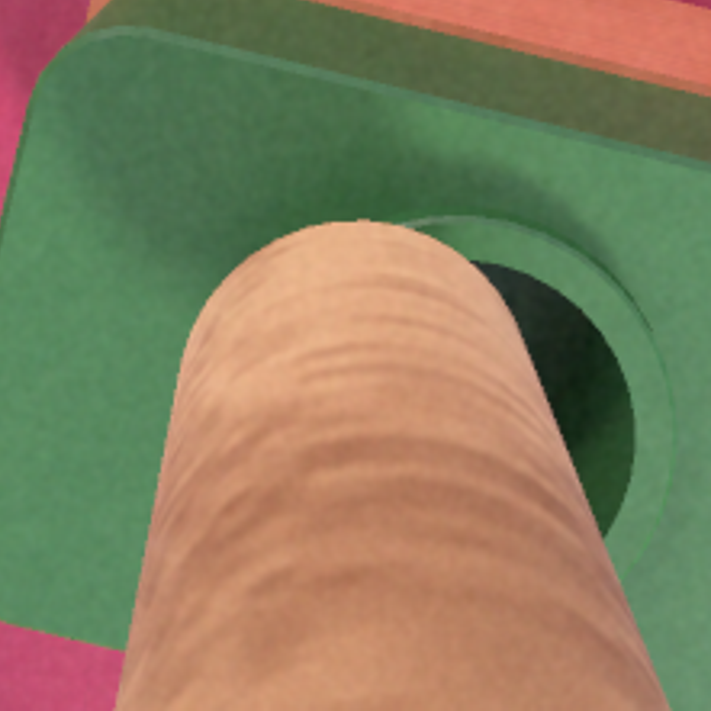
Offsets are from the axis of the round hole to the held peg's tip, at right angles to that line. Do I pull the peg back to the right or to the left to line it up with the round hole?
right
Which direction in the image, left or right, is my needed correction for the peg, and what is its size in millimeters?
Right, 7 mm
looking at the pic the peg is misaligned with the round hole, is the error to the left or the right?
to the left
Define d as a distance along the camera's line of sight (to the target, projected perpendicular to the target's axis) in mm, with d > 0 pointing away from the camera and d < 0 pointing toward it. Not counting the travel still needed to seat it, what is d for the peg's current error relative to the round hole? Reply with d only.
-6
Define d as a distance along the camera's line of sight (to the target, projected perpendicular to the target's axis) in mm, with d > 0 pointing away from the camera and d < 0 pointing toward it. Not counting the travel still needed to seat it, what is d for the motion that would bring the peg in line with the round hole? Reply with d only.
6
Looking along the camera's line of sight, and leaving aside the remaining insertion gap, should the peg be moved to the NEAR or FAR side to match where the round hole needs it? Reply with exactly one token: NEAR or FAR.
FAR
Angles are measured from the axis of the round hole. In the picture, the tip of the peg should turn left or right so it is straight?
right
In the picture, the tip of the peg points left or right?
left
